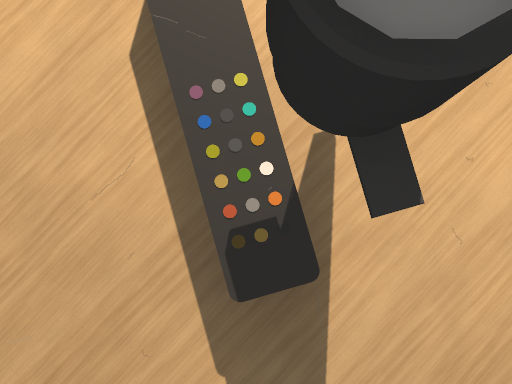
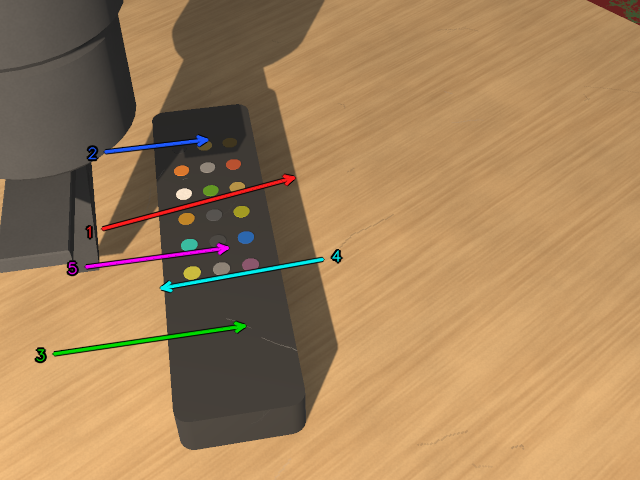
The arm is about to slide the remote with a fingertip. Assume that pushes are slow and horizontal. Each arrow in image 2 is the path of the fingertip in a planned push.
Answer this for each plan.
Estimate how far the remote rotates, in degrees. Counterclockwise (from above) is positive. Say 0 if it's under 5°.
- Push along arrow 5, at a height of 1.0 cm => 0
